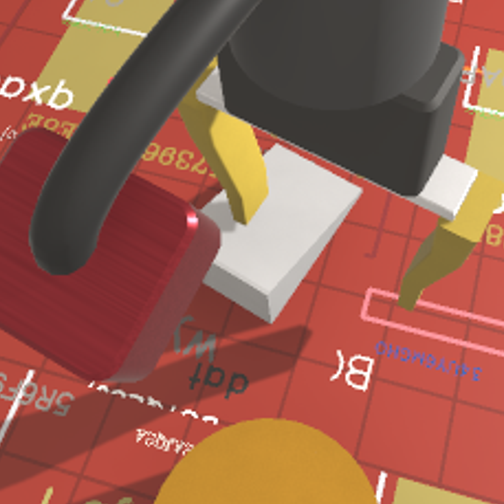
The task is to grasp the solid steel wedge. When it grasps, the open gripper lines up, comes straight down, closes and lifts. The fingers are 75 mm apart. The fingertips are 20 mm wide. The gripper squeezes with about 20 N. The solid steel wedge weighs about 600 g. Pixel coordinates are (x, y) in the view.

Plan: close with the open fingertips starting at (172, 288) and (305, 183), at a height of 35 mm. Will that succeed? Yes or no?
No
